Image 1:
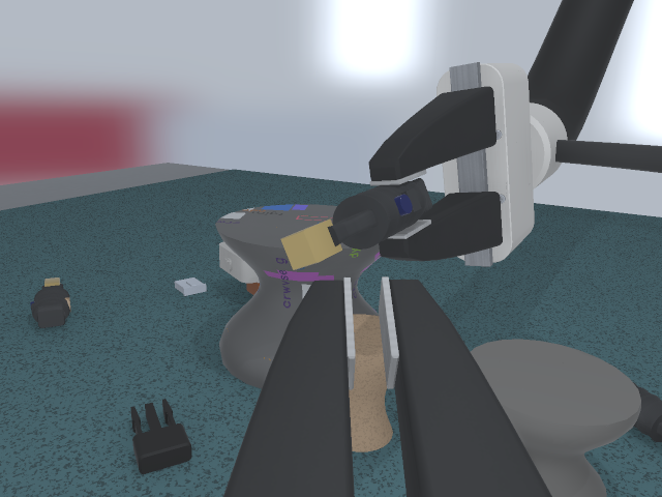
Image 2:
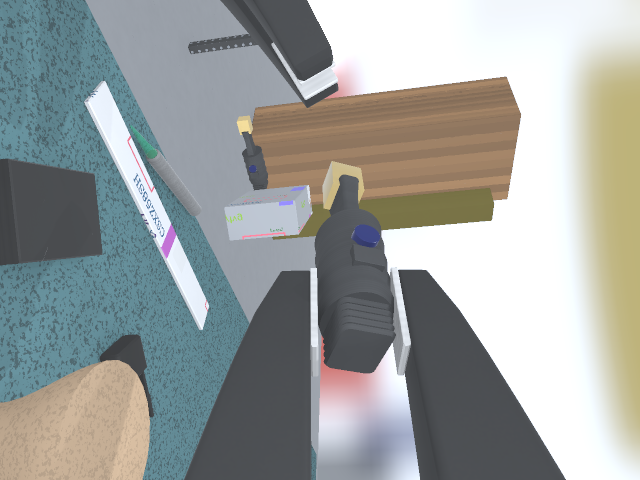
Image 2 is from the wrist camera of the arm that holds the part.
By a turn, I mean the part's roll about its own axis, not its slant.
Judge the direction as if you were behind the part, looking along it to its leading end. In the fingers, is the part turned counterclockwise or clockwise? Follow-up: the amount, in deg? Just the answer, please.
Clockwise, 17°

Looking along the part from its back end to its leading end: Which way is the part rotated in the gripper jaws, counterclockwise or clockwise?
Clockwise

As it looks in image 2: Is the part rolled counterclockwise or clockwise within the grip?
Clockwise

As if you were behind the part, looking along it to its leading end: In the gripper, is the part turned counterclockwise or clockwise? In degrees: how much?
Clockwise, 17°
